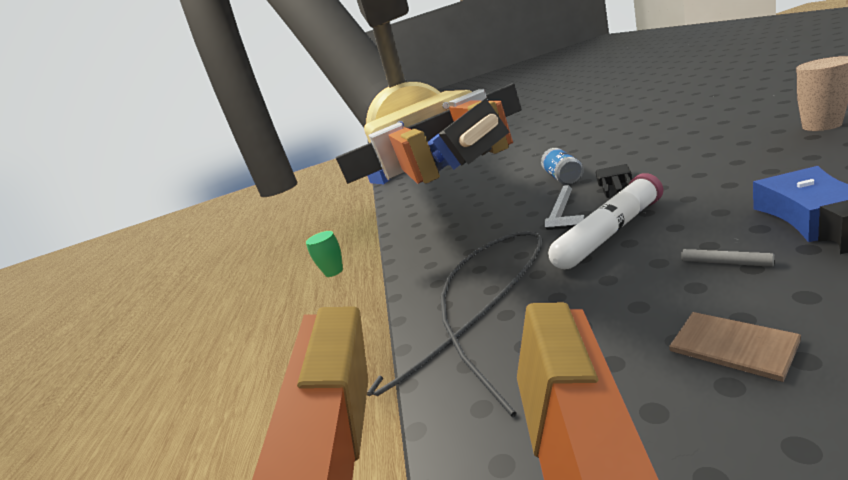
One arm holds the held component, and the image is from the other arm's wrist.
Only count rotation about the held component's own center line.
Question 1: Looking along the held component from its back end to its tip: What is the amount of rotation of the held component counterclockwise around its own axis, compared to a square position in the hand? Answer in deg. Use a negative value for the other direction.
-14.6

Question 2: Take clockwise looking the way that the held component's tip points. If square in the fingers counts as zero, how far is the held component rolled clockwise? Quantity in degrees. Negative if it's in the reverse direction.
14.6
